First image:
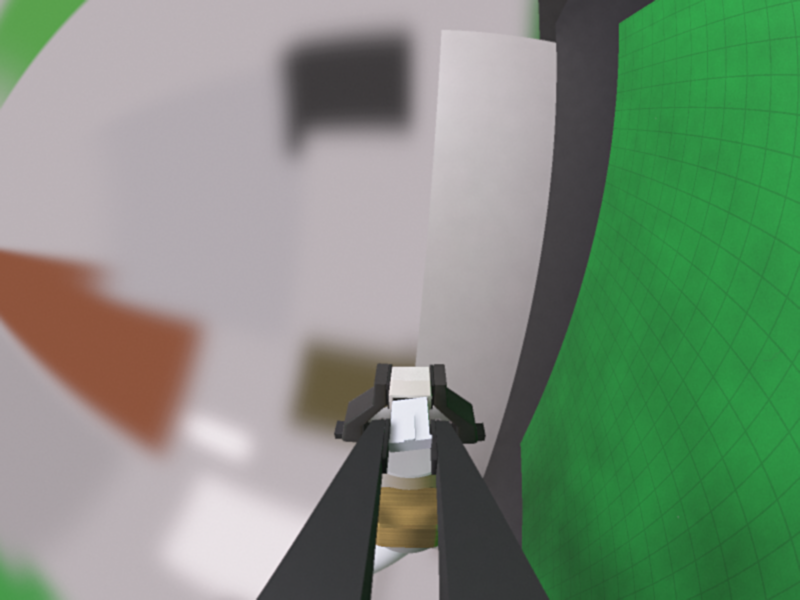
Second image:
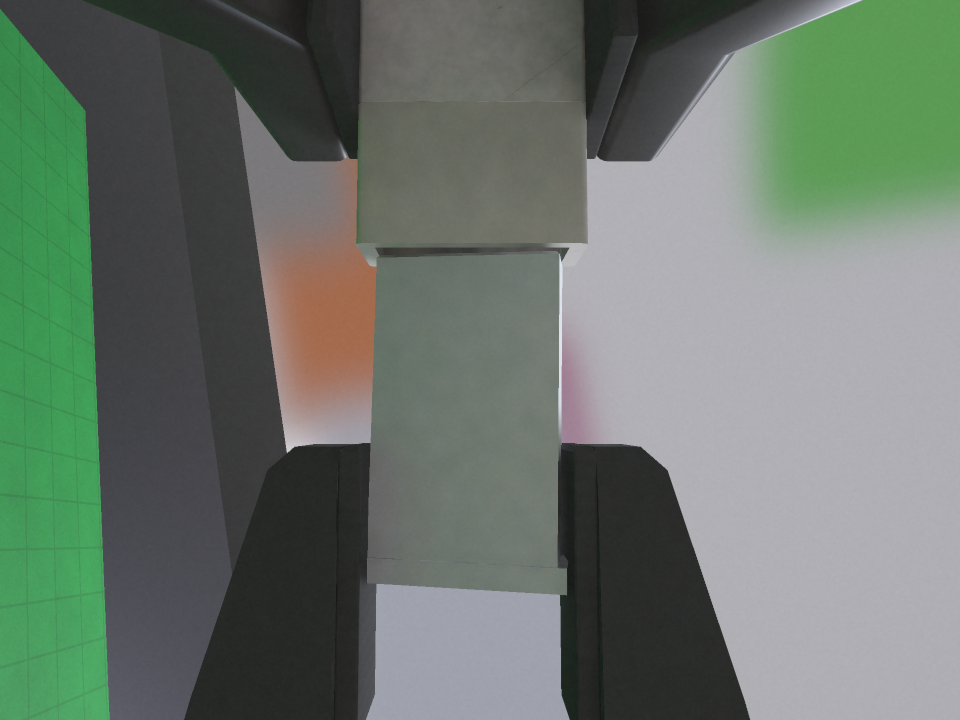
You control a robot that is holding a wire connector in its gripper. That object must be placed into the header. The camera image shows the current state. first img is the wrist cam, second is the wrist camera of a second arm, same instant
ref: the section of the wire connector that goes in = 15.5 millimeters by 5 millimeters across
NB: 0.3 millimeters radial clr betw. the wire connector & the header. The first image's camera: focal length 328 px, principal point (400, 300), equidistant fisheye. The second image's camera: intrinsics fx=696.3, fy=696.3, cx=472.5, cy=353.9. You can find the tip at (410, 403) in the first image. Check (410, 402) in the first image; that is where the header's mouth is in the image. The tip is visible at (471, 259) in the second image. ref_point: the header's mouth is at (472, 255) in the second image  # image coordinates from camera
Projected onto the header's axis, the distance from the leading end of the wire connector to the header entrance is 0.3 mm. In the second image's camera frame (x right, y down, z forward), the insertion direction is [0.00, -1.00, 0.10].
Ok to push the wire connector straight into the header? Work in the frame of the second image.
No. Twist the wire connector 10° clockwise, as seen from its rear end. Then push it straight in.
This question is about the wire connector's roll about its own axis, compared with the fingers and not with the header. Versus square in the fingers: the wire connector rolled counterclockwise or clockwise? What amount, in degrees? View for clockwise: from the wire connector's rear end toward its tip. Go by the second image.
counterclockwise, 10°
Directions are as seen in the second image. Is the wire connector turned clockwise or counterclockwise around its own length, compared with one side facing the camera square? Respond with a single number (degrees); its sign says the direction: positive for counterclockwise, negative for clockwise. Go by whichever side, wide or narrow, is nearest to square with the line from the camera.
10
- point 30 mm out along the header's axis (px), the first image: (408, 450)
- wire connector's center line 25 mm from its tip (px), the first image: (410, 441)
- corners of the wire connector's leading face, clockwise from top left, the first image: (392, 400), (426, 396), (427, 404), (394, 409)
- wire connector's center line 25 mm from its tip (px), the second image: (465, 553)
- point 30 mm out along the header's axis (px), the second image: (472, 611)
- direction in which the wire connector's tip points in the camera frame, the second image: [0.02, -0.99, 0.10]
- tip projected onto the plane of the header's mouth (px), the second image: (471, 255)
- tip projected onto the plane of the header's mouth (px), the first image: (410, 402)
